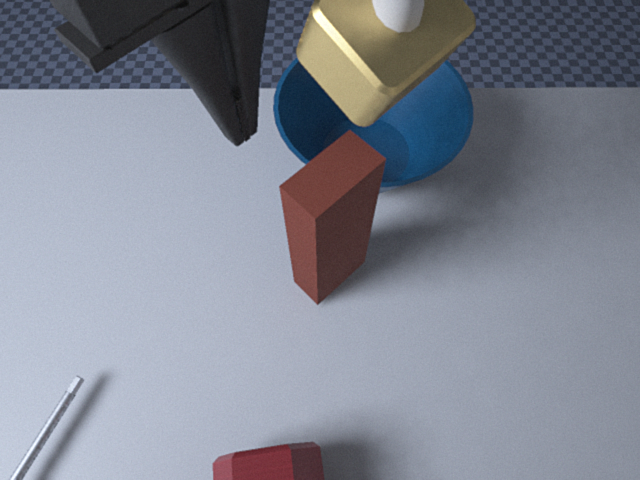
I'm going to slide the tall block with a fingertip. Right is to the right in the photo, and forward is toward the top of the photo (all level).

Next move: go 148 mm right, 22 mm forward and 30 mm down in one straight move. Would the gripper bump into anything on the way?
No.
